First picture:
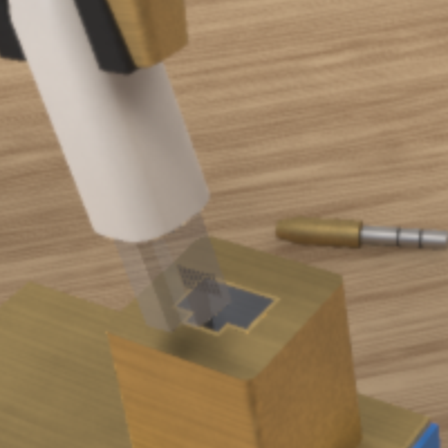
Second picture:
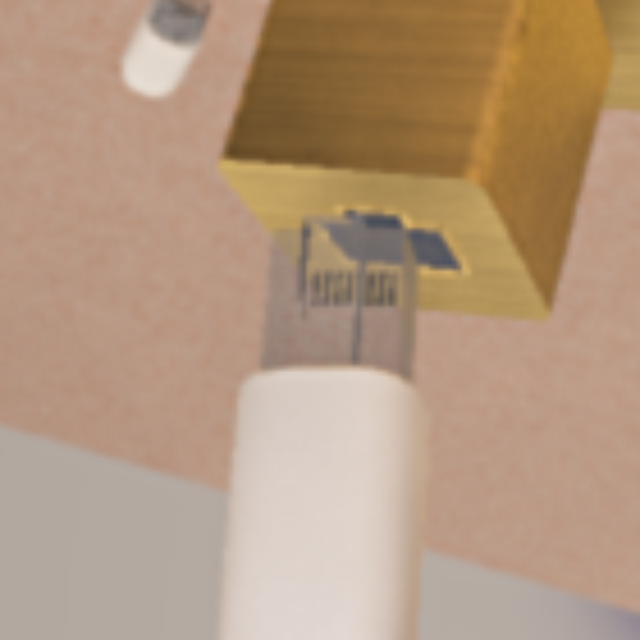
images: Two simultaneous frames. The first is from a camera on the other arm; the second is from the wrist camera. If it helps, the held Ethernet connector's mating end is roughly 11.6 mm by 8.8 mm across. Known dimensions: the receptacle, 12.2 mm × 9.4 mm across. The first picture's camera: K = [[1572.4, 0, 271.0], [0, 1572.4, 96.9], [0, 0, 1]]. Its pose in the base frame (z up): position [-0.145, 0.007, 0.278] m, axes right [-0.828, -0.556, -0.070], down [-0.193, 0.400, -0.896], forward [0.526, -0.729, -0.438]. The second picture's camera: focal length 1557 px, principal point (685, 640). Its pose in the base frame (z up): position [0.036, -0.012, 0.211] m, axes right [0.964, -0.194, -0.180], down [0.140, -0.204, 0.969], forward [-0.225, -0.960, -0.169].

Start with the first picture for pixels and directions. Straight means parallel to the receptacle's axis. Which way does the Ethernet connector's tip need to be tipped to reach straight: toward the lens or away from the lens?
Away from the lens, by 7.9°.
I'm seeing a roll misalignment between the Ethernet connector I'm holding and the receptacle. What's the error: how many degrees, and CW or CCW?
9.0° CW
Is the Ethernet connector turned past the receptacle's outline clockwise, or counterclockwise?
clockwise
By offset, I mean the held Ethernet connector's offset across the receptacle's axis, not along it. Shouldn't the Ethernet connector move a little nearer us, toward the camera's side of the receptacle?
No
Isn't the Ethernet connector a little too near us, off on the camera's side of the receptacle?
Yes
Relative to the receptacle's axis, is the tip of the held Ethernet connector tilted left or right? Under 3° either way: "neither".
right
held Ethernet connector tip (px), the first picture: (187, 307)
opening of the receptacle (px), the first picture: (225, 303)
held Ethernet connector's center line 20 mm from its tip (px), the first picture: (140, 182)
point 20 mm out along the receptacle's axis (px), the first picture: (204, 186)
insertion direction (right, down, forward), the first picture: [0.12, 0.85, 0.50]
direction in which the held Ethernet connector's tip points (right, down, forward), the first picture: [0.29, 0.88, 0.39]
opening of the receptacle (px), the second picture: (392, 245)
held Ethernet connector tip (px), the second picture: (347, 247)
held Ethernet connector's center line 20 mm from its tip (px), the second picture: (333, 454)
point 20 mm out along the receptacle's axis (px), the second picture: (338, 439)
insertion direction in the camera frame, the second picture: [0.20, -0.95, 0.26]
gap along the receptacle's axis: 4.9 mm
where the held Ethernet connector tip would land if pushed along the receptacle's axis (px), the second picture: (361, 199)
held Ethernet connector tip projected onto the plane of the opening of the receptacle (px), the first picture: (192, 335)
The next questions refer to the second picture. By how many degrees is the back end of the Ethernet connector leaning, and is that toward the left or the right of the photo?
10.3°, toward the right.
